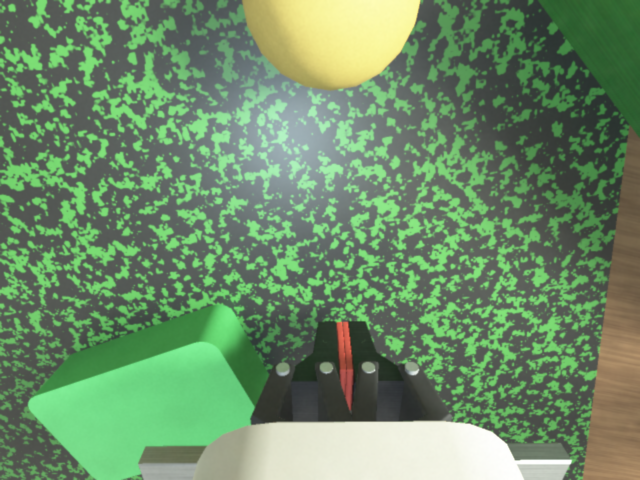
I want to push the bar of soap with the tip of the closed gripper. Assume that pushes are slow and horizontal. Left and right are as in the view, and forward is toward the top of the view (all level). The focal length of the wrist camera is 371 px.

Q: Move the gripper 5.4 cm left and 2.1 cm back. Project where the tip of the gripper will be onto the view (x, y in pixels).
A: (221, 378)

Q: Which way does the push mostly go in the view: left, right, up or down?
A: left

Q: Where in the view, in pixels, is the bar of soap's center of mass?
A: (162, 395)

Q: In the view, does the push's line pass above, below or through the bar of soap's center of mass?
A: Through it

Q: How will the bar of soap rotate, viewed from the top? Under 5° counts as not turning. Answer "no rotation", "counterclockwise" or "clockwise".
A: no rotation
